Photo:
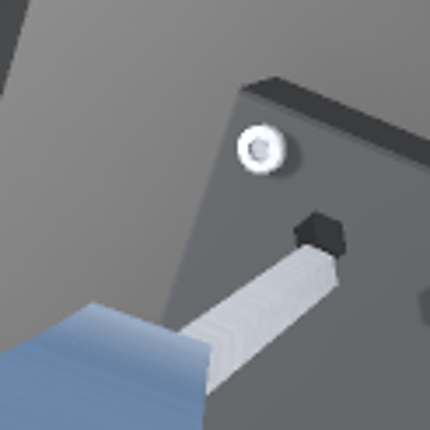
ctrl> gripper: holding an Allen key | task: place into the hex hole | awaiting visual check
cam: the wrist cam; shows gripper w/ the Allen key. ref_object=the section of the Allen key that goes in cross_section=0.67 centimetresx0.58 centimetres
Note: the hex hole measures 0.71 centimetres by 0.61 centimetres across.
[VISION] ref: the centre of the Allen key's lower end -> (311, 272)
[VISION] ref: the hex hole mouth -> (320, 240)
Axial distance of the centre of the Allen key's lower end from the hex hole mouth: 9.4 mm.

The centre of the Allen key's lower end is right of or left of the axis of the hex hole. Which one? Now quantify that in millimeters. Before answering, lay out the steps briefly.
Tip at (311, 272), hex hole at (320, 240)
Gap along the axis ≈ 9.4 mm
Pushed straight in, it lands at (333, 255)
Its miss has a component of 13.6 px right
Scale that way ≈ 8.11 px/mm
Offset = 13.6 / 8.11 = 1.7 mm
Answer: 1.7 mm right
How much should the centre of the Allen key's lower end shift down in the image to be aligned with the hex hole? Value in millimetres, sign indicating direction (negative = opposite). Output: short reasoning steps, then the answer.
Tip at (311, 272), hex hole at (320, 240)
Gap along the axis ≈ 9.4 mm
Pushed straight in, it lands at (333, 255)
Its miss has a component of 14.7 px down in the image
Scale that way ≈ 8.24 px/mm
Offset = 14.7 / 8.24 = 1.8 mm
Answer: -1.8
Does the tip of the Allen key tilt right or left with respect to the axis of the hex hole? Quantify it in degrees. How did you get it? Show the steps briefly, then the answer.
Tip at (311, 272)
30 mm back along its center line: (220, 341)
If it were straight, that would be at (221, 340)
The difference has a component of 0.6 px left
At about 10.13 px/mm, that's 0.6 / 10.13 = 0.1 mm
Its rear end leans asin(0.1 / 30) = 0° that way
Answer: 0°
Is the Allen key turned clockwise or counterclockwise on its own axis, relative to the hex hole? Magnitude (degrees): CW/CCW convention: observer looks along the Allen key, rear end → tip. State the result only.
0°
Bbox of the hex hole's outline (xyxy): [294, 212, 346, 267]
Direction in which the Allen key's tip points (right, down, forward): [0.24, -0.21, 0.95]
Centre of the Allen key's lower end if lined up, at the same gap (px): (297, 256)
